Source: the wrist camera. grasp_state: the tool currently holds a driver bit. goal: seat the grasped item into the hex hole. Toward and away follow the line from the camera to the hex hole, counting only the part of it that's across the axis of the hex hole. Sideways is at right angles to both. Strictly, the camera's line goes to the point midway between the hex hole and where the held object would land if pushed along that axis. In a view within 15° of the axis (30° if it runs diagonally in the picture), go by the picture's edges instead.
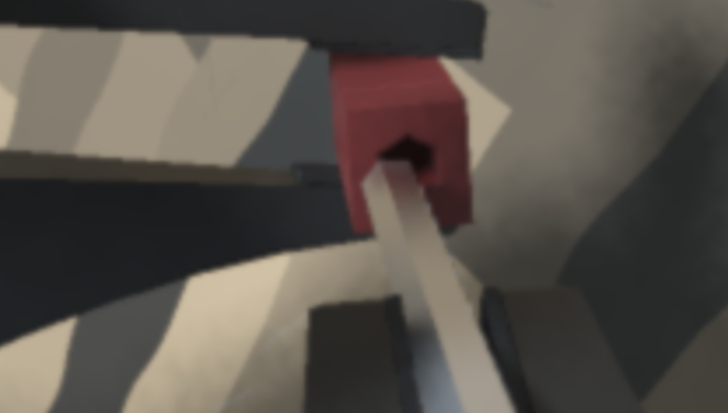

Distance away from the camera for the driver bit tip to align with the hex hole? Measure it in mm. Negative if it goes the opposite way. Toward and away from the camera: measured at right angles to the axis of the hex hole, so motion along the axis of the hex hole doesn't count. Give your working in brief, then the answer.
Leading end at [391, 184], hex hole at [410, 167]
Gap along the axis ≈ 1.6 mm
Pushed straight in, it lands at [389, 177]
Its miss has a component of 2.3 px farther from the camera
Scale that way ≈ 12.99 px/mm
Offset = 2.3 / 12.99 = 0.2 mm
Answer: -0.2
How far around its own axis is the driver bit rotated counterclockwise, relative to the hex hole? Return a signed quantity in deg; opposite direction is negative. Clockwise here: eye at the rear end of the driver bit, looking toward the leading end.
+21
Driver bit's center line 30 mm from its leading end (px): [450, 355]
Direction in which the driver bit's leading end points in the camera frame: [0.07, -0.26, 0.96]
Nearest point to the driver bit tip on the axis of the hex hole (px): [412, 174]
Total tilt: 0 degrees
